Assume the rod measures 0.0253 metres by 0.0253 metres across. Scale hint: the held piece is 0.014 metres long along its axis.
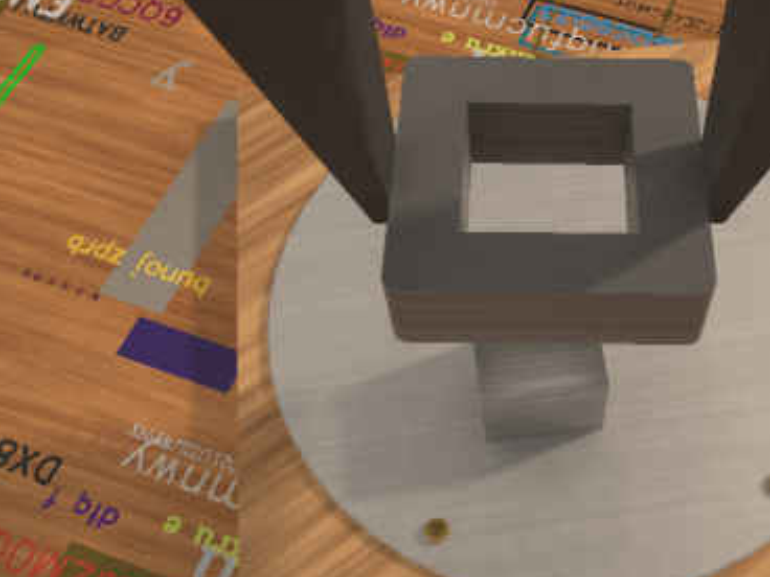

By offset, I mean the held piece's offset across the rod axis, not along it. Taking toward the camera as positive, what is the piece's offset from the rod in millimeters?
-4 mm
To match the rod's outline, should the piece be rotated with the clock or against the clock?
against
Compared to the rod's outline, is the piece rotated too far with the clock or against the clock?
with
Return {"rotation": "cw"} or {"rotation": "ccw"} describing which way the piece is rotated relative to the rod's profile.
{"rotation": "cw"}
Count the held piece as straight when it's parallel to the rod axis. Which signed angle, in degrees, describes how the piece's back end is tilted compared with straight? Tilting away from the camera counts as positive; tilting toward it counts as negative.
+4°
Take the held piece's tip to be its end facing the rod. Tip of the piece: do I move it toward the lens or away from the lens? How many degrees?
Away from the lens, 4°
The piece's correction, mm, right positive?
-2 mm
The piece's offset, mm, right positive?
2 mm
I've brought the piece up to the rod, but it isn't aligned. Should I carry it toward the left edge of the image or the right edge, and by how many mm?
The left edge, 2 mm
